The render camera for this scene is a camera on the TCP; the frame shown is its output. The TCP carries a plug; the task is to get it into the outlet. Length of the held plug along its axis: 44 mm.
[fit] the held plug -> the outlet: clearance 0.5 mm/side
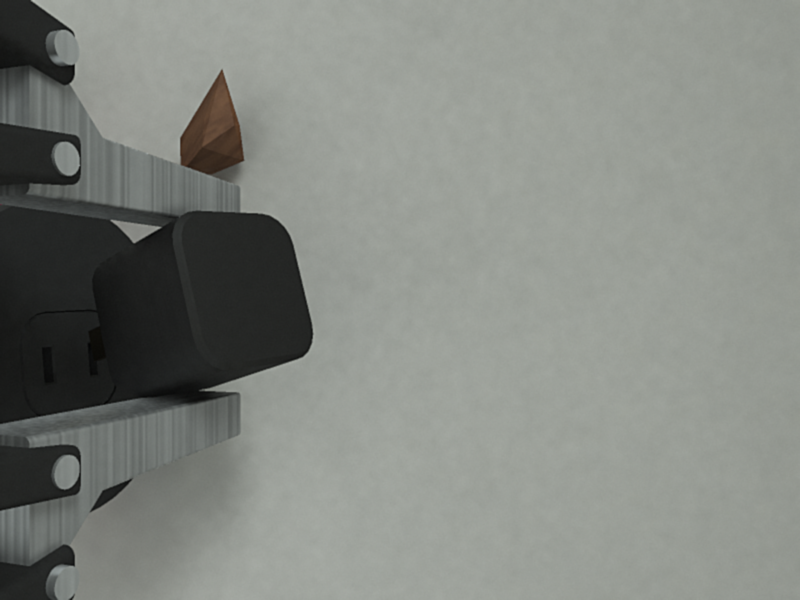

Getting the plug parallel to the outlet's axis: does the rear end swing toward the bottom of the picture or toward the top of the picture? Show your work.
Tip at (121, 343)
30 mm back along its center line: (205, 306)
If it were straight, that would be at (244, 334)
The difference has a component of 29.7 px toward the top of the picture
At about 5.18 px/mm, that's 29.7 / 5.18 = 5.7 mm
Its rear end leans asin(5.7 / 30) = 11° that way, so its tip points toward the bottom of the picture
=> Down
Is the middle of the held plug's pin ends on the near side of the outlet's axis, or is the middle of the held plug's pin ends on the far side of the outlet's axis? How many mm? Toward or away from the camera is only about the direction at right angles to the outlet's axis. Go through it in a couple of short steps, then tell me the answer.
Tip at (121, 343), outlet at (72, 361)
Gap along the axis ≈ 10.1 mm
Pushed straight in, it lands at (83, 345)
Its miss has a component of 11.6 px to the far side
Scale that way ≈ 3.47 px/mm
Offset = 11.6 / 3.47 = 3.3 mm
=> 3.3 mm to the far side
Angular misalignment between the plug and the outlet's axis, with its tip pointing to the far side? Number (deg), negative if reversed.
19
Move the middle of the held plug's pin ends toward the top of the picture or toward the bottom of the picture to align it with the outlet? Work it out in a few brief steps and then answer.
Tip at (121, 343), outlet at (72, 361)
Gap along the axis ≈ 10.1 mm
Pushed straight in, it lands at (83, 345)
Its miss has a component of 15.2 px toward the top of the picture
Scale that way ≈ 4.67 px/mm
Offset = 15.2 / 4.67 = 3.3 mm
=> Down
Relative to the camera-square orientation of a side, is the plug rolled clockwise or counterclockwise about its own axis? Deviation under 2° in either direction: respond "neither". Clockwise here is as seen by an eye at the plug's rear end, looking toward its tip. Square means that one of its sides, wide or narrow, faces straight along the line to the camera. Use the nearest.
Clockwise
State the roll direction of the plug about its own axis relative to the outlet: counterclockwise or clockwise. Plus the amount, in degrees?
1° clockwise
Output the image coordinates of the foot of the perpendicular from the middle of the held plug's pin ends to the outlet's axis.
(111, 359)
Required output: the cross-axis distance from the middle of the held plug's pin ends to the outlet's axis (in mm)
4.7
